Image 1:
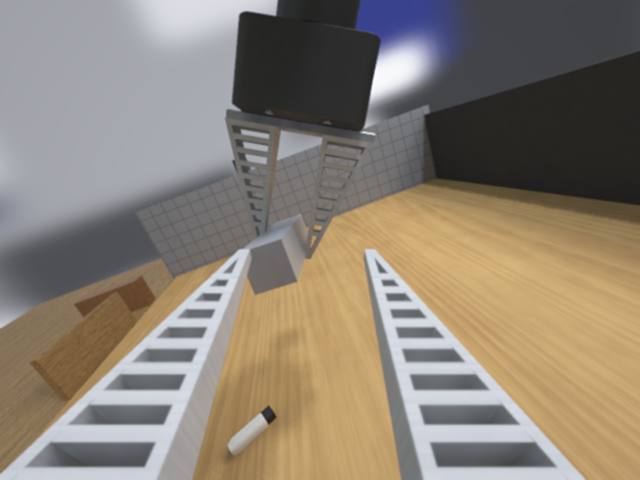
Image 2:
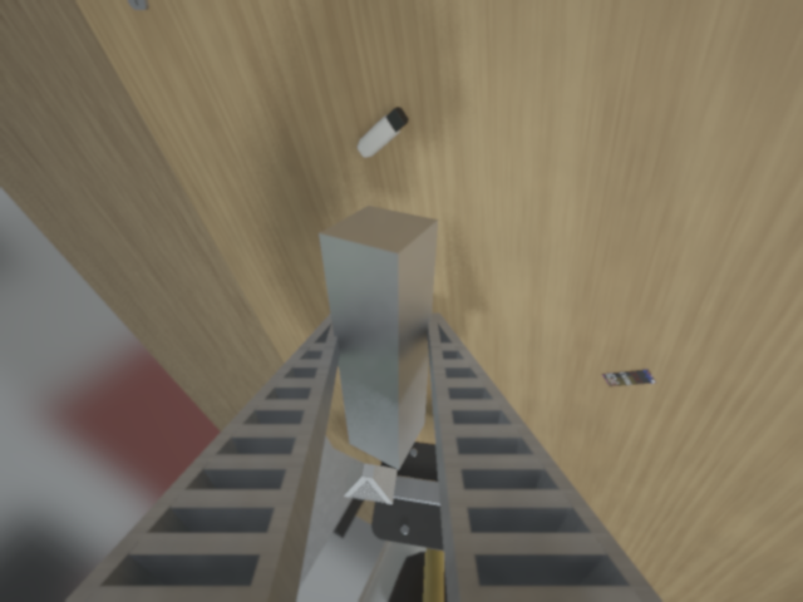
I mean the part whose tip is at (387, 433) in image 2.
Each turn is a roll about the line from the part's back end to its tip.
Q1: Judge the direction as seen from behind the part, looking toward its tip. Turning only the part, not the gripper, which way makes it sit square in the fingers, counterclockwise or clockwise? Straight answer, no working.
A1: Counterclockwise
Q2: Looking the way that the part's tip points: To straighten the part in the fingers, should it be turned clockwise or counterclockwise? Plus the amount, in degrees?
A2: 28° counterclockwise
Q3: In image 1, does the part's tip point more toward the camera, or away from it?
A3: Toward
